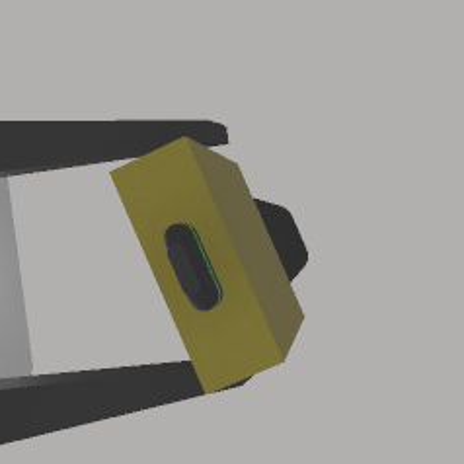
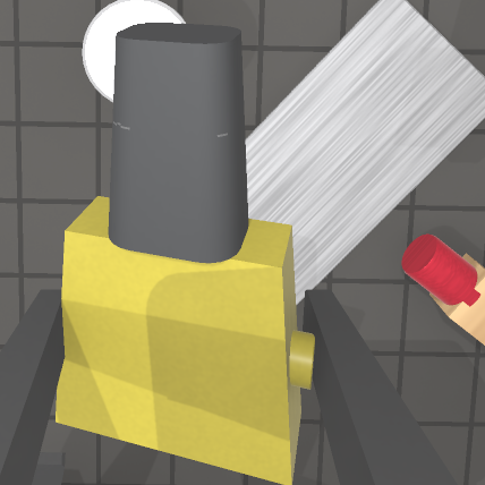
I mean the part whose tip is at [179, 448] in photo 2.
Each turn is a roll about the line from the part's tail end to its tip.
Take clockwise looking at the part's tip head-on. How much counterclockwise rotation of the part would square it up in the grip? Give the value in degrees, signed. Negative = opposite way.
-17

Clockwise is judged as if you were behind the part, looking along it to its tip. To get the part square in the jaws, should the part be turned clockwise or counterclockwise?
counterclockwise

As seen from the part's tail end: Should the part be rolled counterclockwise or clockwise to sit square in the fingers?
counterclockwise

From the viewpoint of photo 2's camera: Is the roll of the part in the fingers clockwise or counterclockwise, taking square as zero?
clockwise

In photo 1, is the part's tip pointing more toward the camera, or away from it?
toward
